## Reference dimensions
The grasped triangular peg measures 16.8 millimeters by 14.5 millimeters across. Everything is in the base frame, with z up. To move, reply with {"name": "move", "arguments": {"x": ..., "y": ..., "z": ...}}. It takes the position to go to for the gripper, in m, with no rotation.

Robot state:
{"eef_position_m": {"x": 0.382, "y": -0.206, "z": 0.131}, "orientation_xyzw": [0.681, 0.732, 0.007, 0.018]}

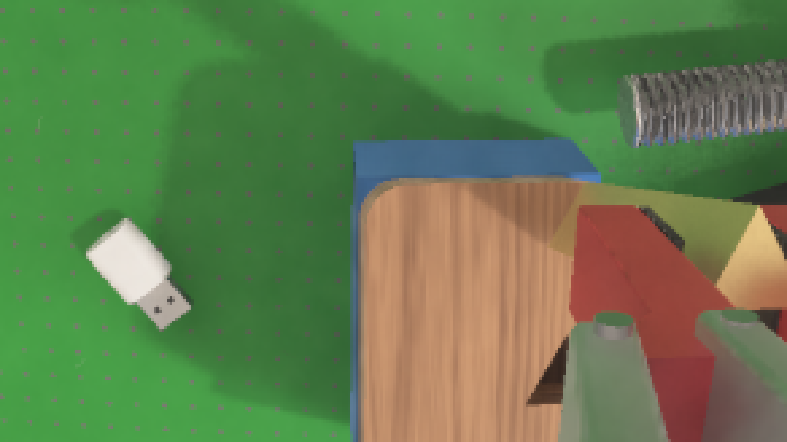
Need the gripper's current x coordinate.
0.382

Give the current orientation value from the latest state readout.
[0.681, 0.732, 0.007, 0.018]
